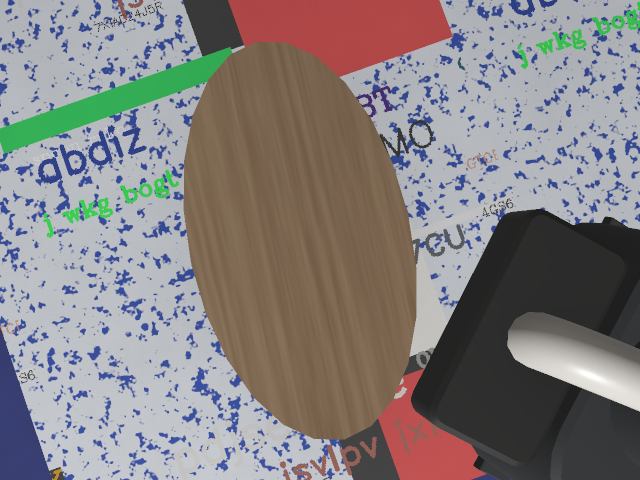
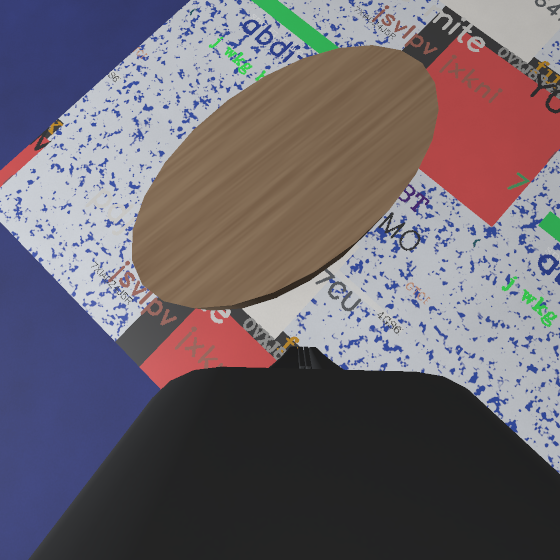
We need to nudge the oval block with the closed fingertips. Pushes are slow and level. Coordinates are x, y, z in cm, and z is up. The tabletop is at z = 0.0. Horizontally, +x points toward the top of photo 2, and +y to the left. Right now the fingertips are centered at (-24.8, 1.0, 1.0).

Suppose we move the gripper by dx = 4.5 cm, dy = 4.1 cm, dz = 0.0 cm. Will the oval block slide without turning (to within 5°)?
No.

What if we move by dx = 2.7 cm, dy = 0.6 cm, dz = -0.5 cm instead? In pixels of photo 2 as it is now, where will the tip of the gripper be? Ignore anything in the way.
(289, 304)

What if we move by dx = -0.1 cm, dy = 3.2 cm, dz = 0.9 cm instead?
(228, 367)

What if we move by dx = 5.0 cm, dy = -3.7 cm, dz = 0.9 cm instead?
(383, 251)

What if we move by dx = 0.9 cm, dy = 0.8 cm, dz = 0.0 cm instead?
(284, 342)
